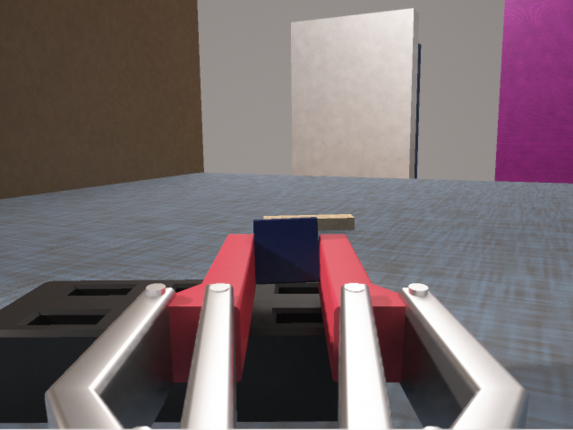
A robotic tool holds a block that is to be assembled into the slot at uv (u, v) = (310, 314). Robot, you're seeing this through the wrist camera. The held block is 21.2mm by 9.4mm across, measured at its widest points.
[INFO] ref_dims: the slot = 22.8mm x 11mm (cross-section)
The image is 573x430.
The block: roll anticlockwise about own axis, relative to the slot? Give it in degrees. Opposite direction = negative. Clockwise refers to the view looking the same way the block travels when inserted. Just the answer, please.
1
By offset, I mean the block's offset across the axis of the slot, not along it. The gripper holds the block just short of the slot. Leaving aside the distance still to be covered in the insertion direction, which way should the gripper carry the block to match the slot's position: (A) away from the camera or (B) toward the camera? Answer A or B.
B
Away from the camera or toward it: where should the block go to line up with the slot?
Toward it
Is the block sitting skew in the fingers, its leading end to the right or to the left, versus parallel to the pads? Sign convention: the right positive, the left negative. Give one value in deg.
3
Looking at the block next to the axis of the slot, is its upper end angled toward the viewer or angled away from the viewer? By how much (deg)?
14° away
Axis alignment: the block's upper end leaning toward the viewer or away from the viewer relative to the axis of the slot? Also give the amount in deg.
14° away
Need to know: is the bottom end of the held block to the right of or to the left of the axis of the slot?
left
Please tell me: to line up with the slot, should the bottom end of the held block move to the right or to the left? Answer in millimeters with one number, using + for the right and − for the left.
7.4
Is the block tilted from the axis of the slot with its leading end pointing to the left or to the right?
right
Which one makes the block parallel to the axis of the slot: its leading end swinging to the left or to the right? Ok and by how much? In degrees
2° left
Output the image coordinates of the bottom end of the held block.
(288, 282)
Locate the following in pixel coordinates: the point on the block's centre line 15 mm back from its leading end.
(286, 237)
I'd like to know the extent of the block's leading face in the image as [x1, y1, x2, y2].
[257, 280, 319, 284]
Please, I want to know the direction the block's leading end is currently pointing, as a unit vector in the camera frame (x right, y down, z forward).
[0.04, 1.00, -0.08]
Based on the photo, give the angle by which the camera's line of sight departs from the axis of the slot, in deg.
69
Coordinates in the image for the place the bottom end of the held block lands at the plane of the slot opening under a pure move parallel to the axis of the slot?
(288, 307)
